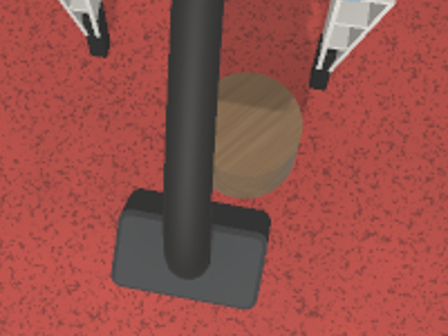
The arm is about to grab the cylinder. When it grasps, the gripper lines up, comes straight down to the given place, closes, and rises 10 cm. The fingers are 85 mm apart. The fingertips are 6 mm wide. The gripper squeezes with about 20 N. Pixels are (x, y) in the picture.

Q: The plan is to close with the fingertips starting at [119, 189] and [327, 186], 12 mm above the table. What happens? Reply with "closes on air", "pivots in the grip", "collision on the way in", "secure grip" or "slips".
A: slips
